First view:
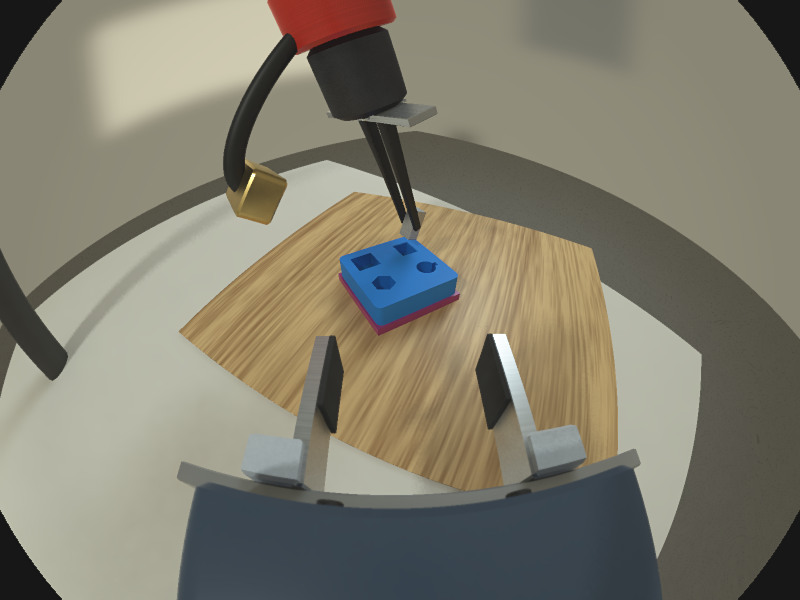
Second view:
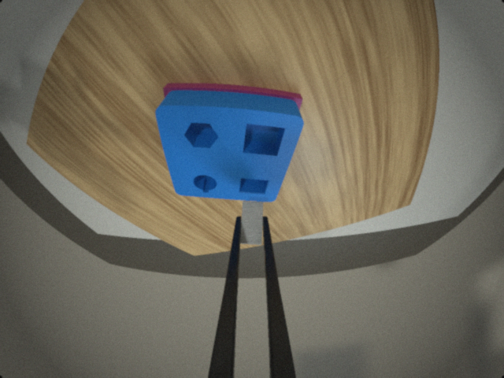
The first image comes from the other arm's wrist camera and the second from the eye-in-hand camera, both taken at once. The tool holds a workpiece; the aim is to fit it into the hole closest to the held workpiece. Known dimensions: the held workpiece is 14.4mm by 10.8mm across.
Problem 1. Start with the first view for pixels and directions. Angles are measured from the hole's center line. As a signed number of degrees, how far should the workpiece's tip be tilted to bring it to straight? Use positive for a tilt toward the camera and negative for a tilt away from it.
-11°
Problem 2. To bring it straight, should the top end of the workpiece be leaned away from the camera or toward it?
Lean it 11 degrees toward the camera.
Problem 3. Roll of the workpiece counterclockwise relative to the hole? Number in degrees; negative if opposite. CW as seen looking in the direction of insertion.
7
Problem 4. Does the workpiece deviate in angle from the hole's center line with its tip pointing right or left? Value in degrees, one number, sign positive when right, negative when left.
-17
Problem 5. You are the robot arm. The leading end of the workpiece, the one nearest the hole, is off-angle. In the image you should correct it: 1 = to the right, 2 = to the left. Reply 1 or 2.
1
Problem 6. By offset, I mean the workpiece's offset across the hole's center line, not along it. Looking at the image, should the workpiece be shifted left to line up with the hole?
Yes
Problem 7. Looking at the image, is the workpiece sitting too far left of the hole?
No
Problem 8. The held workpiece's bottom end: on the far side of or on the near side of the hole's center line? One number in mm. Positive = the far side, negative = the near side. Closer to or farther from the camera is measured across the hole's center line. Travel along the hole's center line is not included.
1.6
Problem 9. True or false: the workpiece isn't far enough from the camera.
False
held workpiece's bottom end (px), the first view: (407, 236)
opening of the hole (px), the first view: (405, 248)
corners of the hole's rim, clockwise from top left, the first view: (393, 246), (406, 242), (417, 251), (403, 255)
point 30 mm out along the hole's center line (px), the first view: (405, 221)
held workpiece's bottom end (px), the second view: (253, 203)
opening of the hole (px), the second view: (253, 186)
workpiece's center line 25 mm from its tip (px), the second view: (251, 237)
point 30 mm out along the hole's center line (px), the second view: (253, 222)
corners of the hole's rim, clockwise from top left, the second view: (241, 178), (268, 181), (264, 194), (239, 192)
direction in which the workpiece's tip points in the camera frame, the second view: [0.05, -0.95, 0.30]
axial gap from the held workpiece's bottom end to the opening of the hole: 12.9 mm
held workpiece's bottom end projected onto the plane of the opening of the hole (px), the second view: (252, 189)
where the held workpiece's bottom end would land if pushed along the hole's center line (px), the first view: (407, 247)
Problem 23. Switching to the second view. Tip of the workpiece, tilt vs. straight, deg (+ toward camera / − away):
20°
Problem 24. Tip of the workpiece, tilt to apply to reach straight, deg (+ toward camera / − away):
-20°
